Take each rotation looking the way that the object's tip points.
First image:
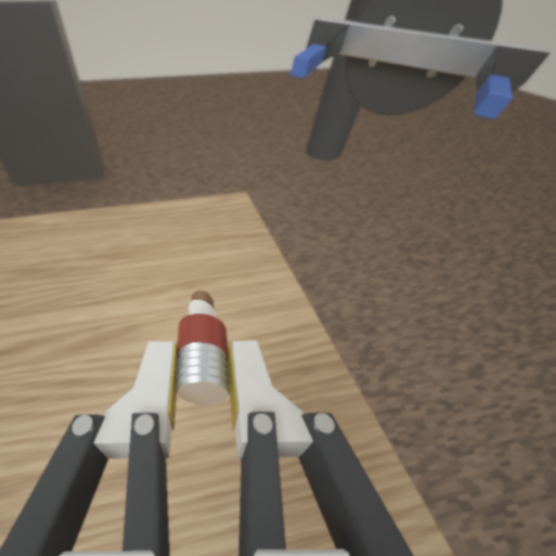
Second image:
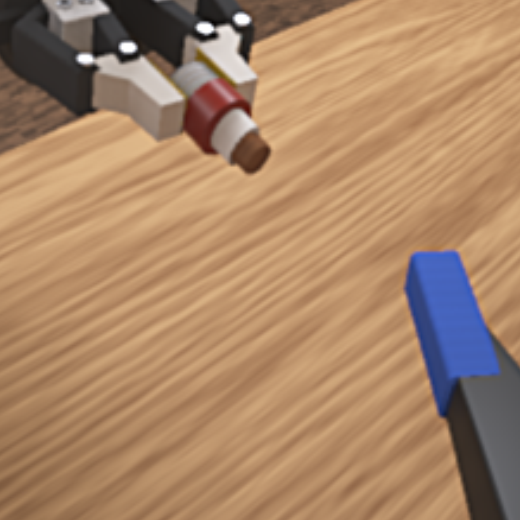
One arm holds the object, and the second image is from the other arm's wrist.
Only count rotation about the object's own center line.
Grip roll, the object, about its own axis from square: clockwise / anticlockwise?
anticlockwise

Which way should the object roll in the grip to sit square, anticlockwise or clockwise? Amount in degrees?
clockwise, 30°
